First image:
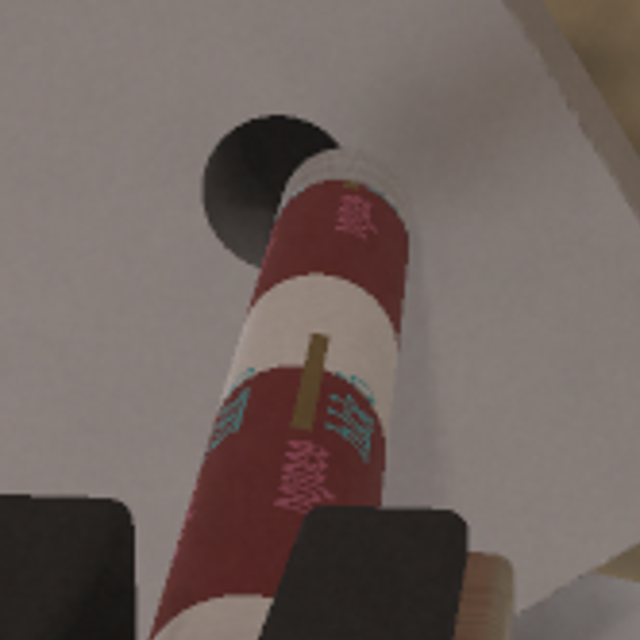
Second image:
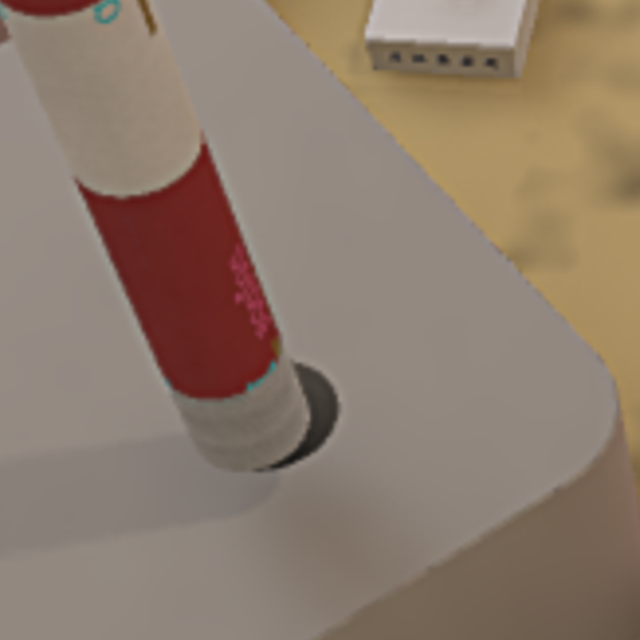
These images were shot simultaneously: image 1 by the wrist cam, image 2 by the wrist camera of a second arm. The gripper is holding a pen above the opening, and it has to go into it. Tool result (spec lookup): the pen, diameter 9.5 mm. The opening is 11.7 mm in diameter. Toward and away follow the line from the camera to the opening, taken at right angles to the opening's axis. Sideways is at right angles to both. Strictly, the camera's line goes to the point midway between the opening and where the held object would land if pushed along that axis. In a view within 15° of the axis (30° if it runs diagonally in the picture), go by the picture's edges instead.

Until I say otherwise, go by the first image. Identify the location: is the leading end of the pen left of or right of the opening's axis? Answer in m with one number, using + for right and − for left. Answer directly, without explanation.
+0.0053
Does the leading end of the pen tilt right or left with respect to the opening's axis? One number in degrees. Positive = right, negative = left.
-1
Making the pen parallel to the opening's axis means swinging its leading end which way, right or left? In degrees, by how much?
right, 1°
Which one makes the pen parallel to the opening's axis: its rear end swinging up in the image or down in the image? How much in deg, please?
up, 2°
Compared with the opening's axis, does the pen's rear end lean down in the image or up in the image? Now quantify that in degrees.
down, 2°
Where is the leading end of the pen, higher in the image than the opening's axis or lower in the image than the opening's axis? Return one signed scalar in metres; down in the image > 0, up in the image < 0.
+0.0001
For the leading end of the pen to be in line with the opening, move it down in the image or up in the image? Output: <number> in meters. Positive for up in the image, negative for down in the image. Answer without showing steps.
+0.0001
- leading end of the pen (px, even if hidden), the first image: [347, 210]
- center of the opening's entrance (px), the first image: [280, 194]
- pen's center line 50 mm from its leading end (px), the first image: [305, 417]
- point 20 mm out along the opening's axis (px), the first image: [252, 253]
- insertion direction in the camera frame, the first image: [-0.02, -0.40, 0.92]
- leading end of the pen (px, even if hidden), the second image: [253, 430]
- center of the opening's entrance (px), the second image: [268, 415]
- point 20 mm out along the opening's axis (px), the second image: [217, 266]
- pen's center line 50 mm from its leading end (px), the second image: [83, 21]
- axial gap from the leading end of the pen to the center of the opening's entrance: 0.0051 m
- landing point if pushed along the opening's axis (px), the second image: [265, 466]
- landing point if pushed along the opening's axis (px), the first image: [352, 196]
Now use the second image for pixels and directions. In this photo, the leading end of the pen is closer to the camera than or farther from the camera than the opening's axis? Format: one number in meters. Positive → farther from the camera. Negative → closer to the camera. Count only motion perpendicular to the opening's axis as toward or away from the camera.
-0.0051
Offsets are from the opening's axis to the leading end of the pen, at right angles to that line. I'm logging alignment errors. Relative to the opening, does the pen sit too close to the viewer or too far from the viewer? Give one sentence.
It sits too close to the viewer.
